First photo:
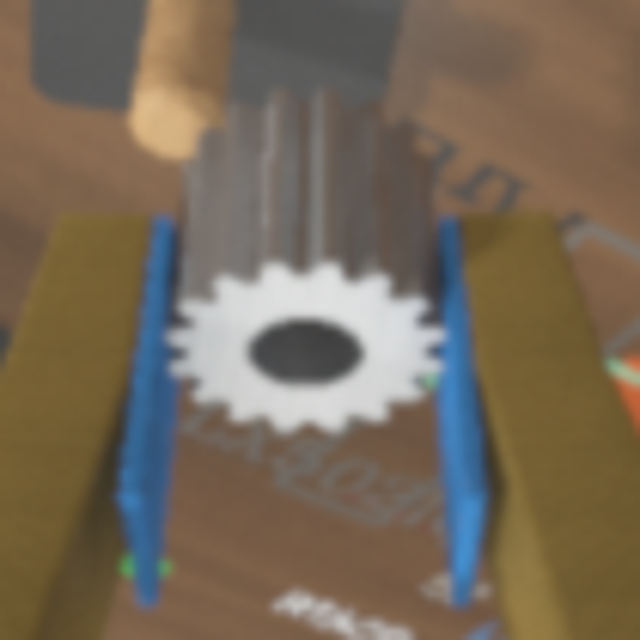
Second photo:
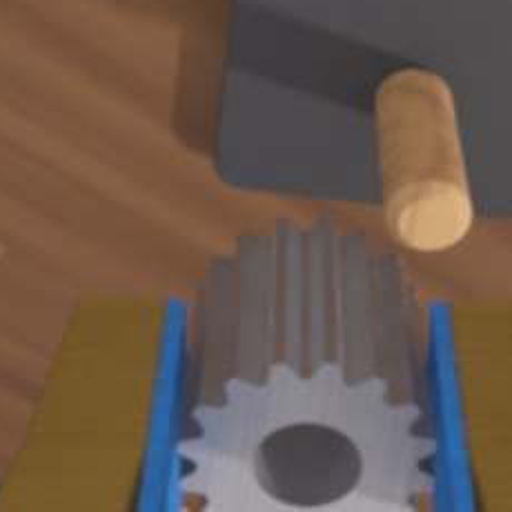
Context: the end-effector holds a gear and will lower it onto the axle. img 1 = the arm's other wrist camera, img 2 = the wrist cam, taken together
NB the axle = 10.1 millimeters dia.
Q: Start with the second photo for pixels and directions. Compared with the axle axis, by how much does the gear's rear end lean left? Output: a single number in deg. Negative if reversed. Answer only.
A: 0
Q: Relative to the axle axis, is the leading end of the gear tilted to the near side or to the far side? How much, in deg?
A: 2° to the far side
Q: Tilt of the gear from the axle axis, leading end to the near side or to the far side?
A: Far side
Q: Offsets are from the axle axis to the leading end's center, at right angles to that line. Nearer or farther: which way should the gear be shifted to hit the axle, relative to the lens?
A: Nearer
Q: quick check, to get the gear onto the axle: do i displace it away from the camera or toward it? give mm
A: toward the camera, 2 mm
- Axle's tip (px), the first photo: [176, 132]
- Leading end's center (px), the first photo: [308, 178]
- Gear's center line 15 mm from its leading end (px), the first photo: [306, 292]
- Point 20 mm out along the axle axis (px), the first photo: [160, 266]
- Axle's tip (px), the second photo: [429, 223]
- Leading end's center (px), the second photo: [306, 308]
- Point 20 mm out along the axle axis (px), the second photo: [445, 349]
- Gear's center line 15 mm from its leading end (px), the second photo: [306, 409]
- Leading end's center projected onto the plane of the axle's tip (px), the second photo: [307, 245]
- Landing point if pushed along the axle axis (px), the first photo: [309, 109]
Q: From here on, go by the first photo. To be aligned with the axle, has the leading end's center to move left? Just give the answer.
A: Yes
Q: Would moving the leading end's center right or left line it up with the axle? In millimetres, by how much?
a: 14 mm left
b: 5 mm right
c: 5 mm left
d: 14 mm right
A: a
